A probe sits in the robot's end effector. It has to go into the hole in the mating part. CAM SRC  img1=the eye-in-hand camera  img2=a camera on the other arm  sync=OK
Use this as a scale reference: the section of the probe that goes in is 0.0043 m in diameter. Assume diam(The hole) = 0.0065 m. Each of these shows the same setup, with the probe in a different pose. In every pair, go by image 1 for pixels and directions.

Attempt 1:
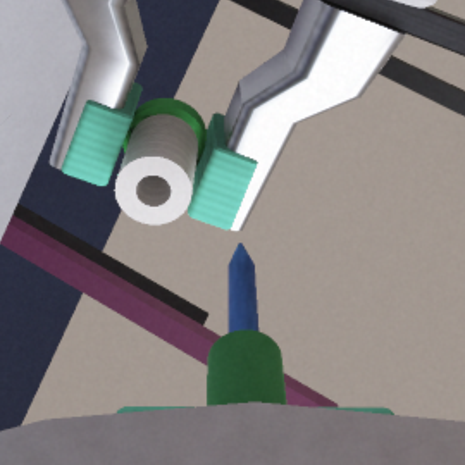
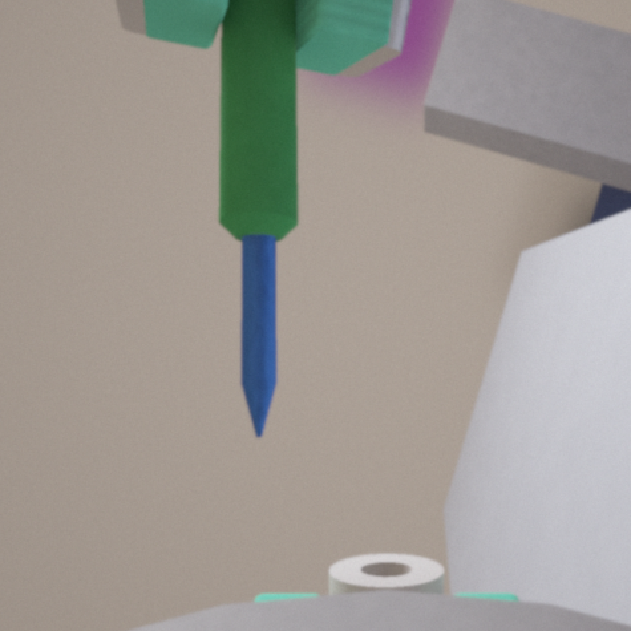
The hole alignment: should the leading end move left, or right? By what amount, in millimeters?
left, 16.2 mm
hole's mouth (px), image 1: (153, 191)
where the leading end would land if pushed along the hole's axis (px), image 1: (241, 192)

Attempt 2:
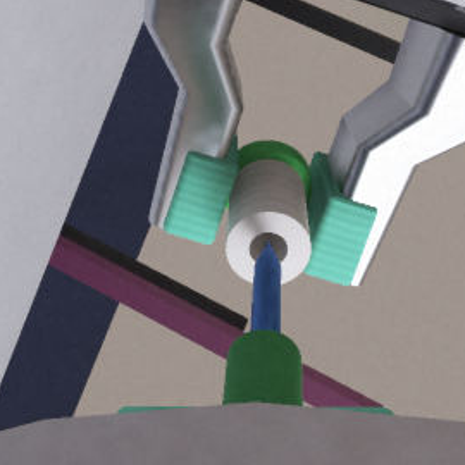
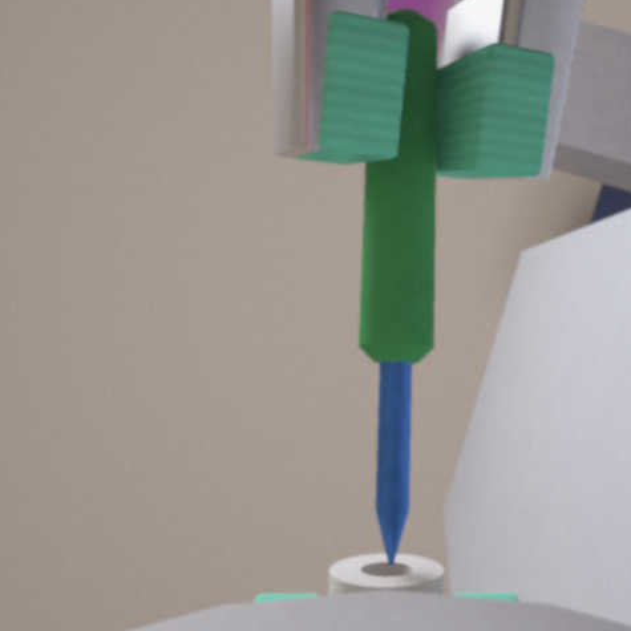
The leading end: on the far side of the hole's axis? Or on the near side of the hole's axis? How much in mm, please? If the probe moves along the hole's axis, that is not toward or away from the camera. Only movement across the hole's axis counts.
near side, 1.7 mm
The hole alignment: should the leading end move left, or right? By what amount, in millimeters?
0.0 mm
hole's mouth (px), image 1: (268, 249)
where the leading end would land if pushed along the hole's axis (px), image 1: (268, 240)

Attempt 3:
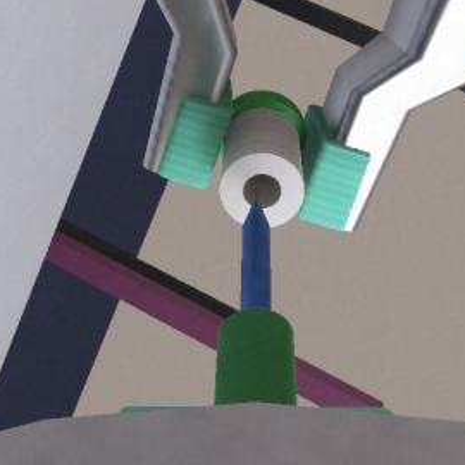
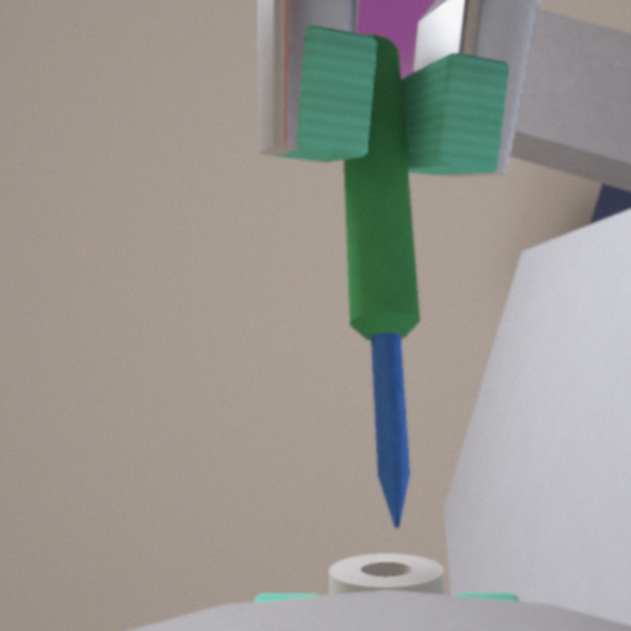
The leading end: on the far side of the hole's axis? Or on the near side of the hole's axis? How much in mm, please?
near side, 1.4 mm
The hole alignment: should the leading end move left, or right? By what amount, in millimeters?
right, 0.9 mm
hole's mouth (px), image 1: (262, 191)
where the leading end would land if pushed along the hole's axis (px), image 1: (256, 184)

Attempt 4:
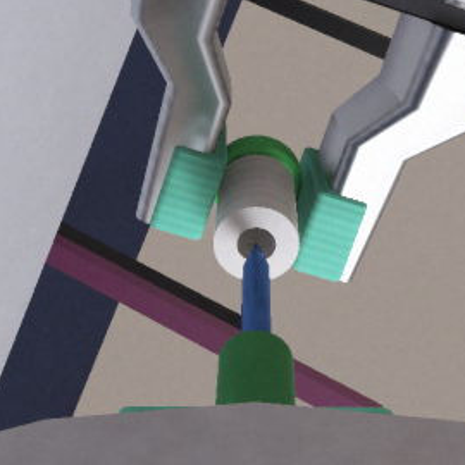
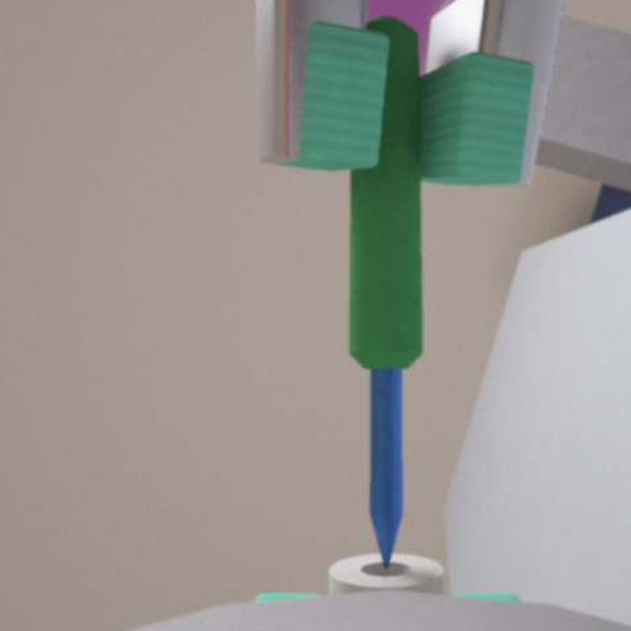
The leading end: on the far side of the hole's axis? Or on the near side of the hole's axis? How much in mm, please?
0.0 mm
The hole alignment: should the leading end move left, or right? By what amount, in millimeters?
0.0 mm
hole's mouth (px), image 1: (256, 244)
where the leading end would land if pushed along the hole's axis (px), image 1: (256, 244)

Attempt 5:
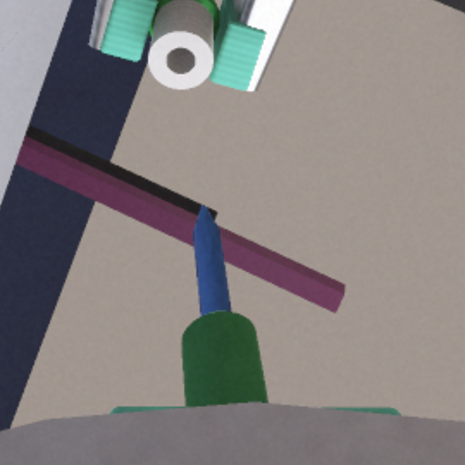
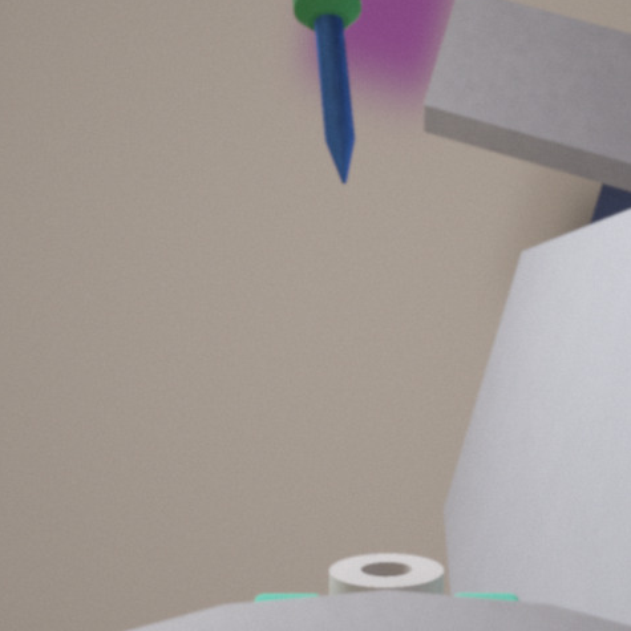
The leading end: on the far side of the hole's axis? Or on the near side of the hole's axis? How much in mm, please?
far side, 0.1 mm
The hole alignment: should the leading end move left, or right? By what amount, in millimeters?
left, 5.8 mm
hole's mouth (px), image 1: (180, 60)
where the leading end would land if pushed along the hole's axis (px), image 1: (207, 62)
